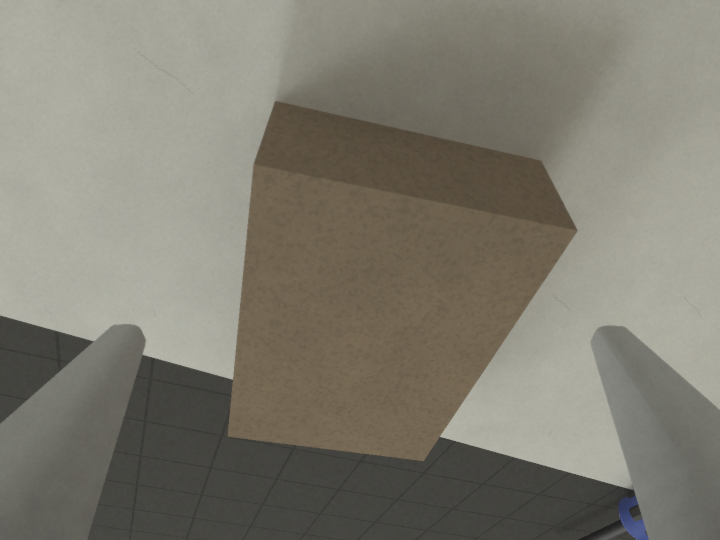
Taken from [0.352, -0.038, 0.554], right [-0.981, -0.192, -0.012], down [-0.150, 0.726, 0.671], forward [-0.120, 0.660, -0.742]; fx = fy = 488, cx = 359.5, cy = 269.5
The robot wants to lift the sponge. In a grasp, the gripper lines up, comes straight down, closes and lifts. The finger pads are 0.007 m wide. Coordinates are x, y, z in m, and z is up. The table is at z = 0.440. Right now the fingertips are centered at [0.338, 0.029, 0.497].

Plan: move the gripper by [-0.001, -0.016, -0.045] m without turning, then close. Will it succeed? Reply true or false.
false
